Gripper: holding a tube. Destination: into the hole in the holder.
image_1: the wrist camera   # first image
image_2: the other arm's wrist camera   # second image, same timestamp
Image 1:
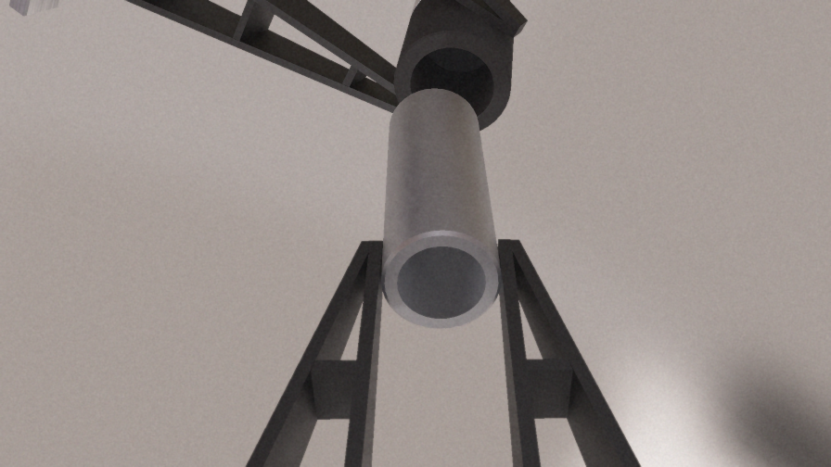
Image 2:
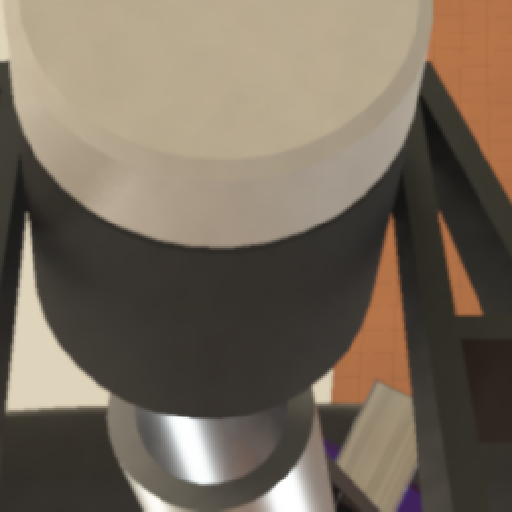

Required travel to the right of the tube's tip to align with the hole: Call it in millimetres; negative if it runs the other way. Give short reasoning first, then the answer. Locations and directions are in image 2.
Tip at x=210, y=407, hole at x=204, y=260
Gap along the axis ≈ 21.8 mm
Pushed straight in, it lands at x=218, y=290
Its miss has a component of 15.7 px to the right
Scale that way ≈ 13.84 px/mm
Offset = 15.7 / 13.84 = 1.1 mm
Final answer: -1.1

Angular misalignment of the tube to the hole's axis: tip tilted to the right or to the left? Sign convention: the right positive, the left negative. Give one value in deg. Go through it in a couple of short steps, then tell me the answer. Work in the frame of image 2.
Tip at x=210, y=407
20 mm back along its center line: x=233, y=479
If it were straight, that would be at x=205, y=493
The difference has a component of 28.1 px to the right
At about 11.03 px/mm, that's 28.1 / 11.03 = 2.5 mm
Its tail end leans asin(2.5 / 20) = 7° that way, so its tip points to the left
Final answer: -7

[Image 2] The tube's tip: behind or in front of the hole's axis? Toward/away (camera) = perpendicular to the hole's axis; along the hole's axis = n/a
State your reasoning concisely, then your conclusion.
Image 2: tip at x=210, y=407, hole at x=204, y=260
Image 1: tip at x=434, y=130, hole at x=451, y=86
Let g be the gap along the axis, d the offset away from image 2's camera, and s the offset to the right in image 2
s ≈ 1.1 mm
In image 2 it looks 11.9 mm out along the axis: 0.45 g - 0.89 d + 0.01 s = 11.9
In image 1 it looks 8.7 mm out along the axis: 0.47 g + 0.24 d - 0.85 s = 8.7
Solving: g = 21.7 mm, d = -2.4 mm
Final answer: in front

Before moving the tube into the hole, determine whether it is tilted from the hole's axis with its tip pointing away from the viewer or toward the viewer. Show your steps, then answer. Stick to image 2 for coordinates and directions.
Tip at x=210, y=407
20 mm back along its center line: x=233, y=479
If it were straight, that would be at x=205, y=493
The difference has a component of 15.1 px away from the viewer
At about 10.69 px/mm, that's 15.1 / 10.69 = 1.4 mm
Its tail end leans asin(1.4 / 20) = 4° that way, so its tip points toward the viewer
Final answer: toward
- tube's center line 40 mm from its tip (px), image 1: x=439, y=245
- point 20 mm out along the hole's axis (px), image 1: x=443, y=135
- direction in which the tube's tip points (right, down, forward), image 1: [-0.01, -0.53, 0.85]
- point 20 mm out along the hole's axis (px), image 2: x=199, y=371
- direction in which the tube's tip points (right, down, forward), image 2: [-0.11, -0.51, -0.86]
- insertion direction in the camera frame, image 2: [0.03, -0.56, -0.83]
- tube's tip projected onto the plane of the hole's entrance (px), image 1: x=443, y=77

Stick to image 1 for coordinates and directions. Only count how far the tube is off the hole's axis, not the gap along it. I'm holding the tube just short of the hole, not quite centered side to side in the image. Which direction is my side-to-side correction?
Rightward.

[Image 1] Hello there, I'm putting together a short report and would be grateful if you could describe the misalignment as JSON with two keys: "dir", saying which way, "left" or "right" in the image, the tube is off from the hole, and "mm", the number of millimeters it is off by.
{"dir": "left", "mm": 2.0}

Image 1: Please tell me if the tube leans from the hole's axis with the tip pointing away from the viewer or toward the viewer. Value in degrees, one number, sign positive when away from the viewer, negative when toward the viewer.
+6
